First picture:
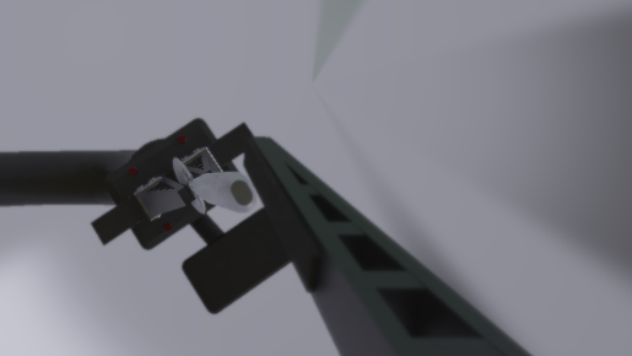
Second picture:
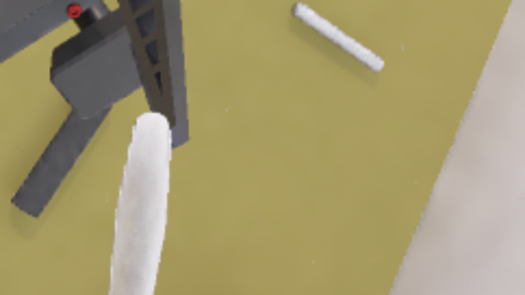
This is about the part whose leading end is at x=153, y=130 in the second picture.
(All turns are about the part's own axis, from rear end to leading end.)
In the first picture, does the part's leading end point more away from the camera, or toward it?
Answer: Toward

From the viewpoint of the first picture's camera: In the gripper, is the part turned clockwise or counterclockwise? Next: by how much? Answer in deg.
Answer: Clockwise, 6°
